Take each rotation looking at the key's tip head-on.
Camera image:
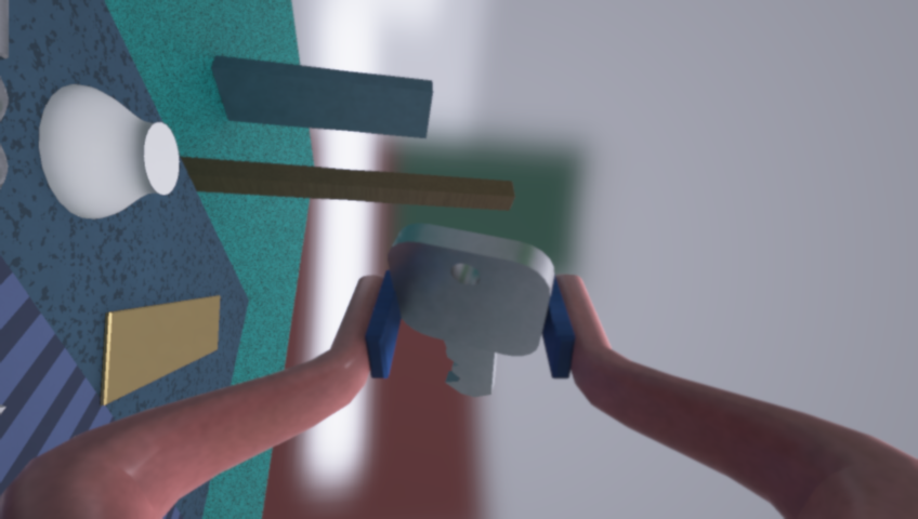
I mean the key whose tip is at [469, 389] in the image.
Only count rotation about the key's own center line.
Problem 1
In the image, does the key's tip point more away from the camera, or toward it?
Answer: away

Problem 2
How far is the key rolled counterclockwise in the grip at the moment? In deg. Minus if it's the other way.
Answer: 15.8

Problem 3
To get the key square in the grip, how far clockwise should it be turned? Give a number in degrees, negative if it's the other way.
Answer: 15.8
